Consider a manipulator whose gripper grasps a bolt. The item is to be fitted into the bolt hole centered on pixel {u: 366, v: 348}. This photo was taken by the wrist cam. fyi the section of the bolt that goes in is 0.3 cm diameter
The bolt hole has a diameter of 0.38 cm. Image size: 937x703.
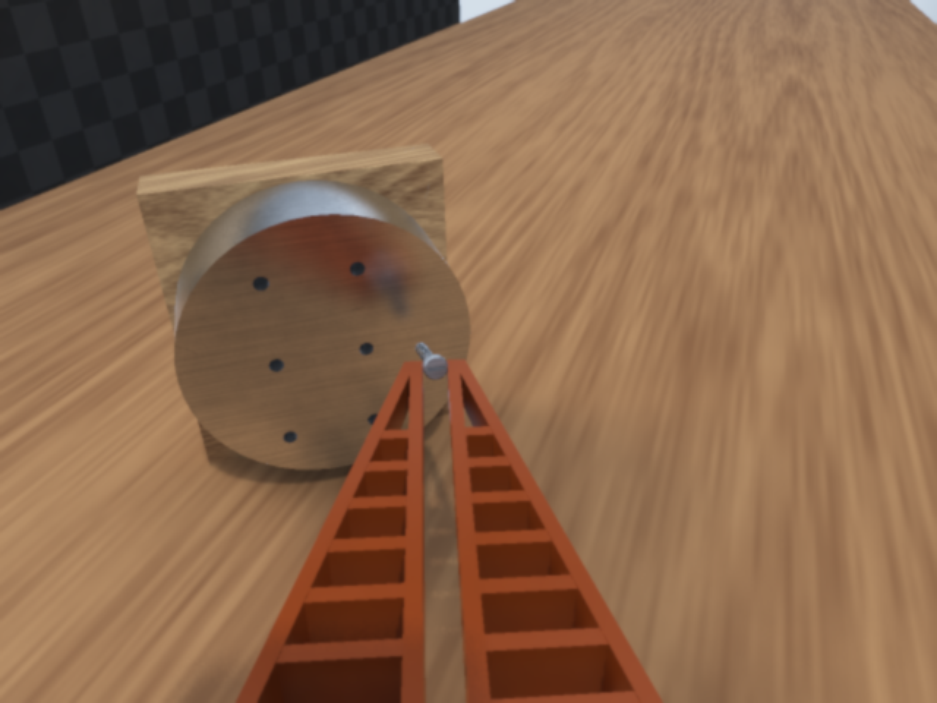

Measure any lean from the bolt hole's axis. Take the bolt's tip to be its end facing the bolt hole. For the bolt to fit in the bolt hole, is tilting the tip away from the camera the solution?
No
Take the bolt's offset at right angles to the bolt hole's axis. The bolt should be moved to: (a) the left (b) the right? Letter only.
a
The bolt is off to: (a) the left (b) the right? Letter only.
b
